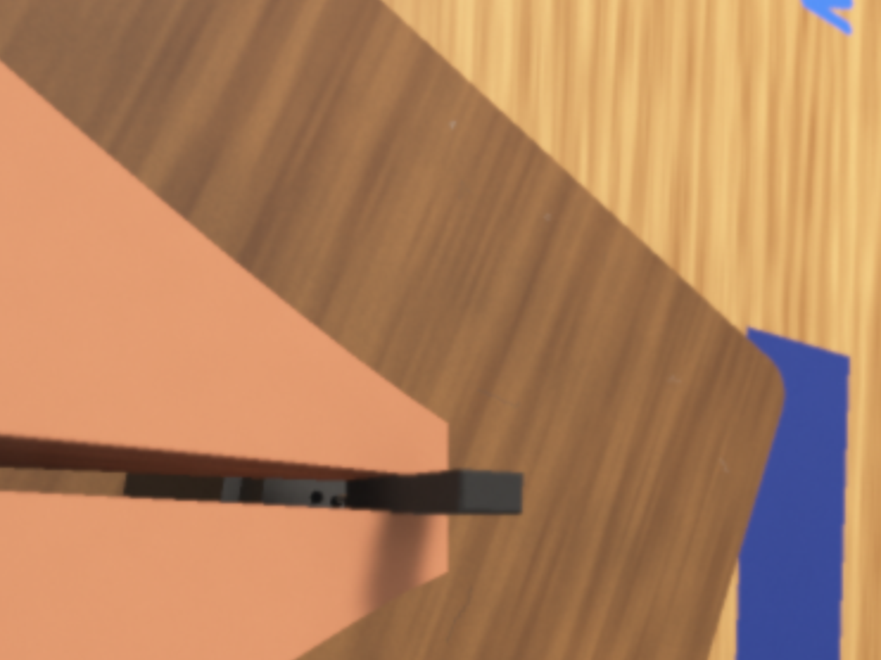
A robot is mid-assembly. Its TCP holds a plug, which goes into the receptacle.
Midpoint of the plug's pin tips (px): x=351, y=499
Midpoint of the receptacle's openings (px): x=327, y=500
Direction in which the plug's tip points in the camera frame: [-0.51, -0.03, 0.86]
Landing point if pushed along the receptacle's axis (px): x=326, y=501
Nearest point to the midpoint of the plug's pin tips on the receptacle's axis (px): x=352, y=498
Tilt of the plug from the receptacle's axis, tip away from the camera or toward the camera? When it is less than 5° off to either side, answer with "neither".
Away
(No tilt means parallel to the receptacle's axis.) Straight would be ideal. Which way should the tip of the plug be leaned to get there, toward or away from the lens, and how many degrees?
Toward the lens, 7°
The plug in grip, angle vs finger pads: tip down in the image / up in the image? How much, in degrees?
2° up
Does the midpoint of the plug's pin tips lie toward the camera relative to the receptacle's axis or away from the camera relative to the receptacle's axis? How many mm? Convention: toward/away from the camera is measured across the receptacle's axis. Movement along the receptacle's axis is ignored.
0 mm
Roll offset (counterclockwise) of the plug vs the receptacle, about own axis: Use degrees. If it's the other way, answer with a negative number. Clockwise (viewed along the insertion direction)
+9
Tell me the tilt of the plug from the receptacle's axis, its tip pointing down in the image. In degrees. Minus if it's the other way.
-1
